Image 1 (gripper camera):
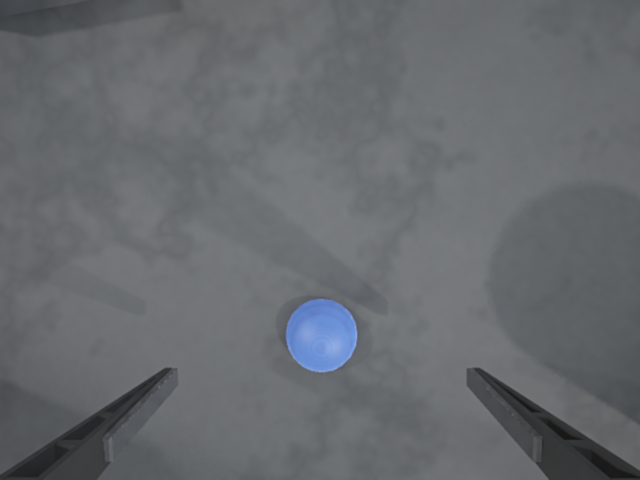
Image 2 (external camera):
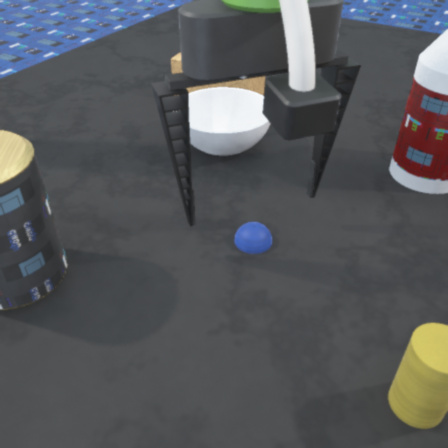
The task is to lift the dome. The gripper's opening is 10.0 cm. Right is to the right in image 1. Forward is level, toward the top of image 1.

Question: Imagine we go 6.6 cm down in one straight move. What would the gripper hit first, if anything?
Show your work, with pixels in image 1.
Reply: Path of the gripper's tip: (321, 376) to (321, 315)
Height above the table: 3.2 cm to -3.4 cm
After 3.2 cm, a finger hits the table at (432, 345).
Answer: The table
